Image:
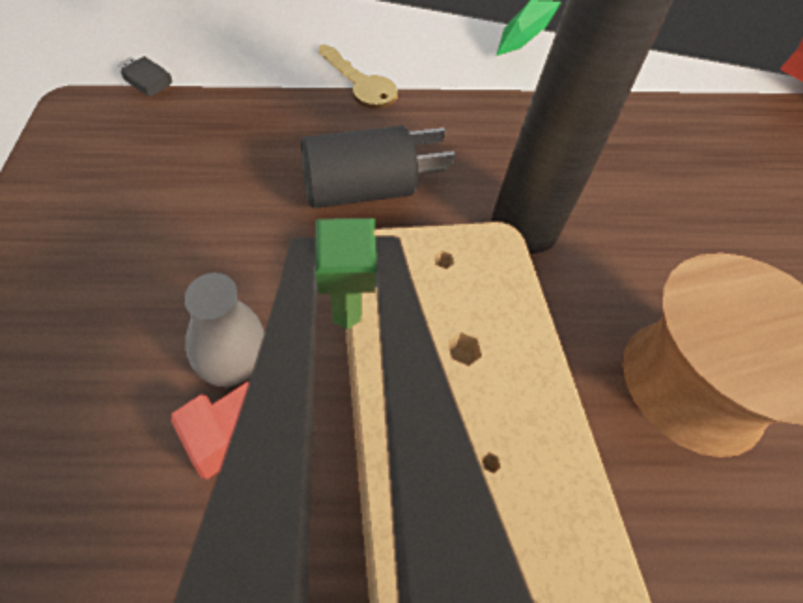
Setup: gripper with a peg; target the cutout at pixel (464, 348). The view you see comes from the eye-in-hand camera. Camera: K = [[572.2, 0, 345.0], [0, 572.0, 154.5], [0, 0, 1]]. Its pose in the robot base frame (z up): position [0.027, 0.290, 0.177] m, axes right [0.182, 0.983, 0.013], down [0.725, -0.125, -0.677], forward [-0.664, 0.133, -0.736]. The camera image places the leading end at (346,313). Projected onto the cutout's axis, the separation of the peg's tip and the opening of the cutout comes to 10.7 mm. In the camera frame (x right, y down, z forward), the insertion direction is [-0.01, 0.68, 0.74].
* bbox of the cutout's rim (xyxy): [447, 332, 481, 365]
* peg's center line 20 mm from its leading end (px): (346,284)
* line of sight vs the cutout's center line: 27°
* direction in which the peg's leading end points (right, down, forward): [0.01, 0.58, 0.82]
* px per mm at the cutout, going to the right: 3.7
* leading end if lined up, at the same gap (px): (471,331)
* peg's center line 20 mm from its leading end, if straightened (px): (348,275)
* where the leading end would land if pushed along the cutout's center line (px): (346,330)

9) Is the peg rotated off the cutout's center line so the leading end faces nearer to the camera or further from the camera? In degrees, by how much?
7° further

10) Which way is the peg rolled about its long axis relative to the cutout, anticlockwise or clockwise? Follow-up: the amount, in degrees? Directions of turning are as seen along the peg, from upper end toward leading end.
4° clockwise

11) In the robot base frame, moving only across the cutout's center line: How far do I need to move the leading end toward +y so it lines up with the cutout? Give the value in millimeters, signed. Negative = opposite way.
31.9

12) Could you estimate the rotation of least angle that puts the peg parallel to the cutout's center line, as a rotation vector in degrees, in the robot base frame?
[-3, -7, 0]

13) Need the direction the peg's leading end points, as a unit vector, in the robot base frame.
[-0.12, 0.05, -0.99]
